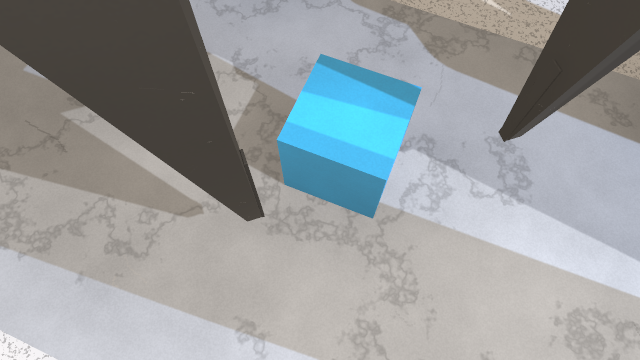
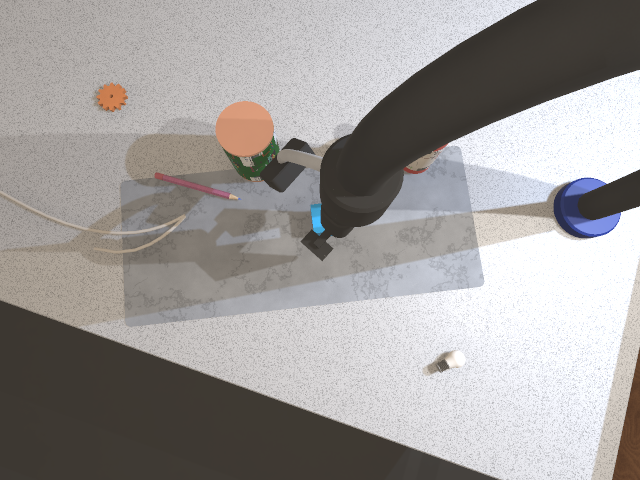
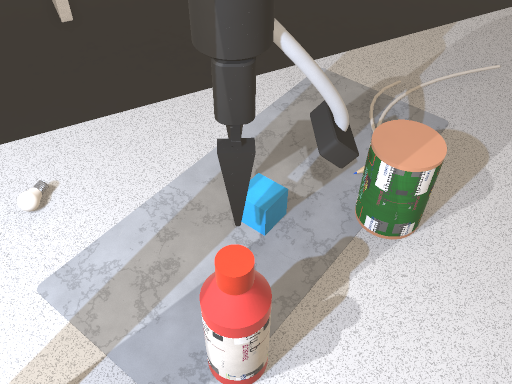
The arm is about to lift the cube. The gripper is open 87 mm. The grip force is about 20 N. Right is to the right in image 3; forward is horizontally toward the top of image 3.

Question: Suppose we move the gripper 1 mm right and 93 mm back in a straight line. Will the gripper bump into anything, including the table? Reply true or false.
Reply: true
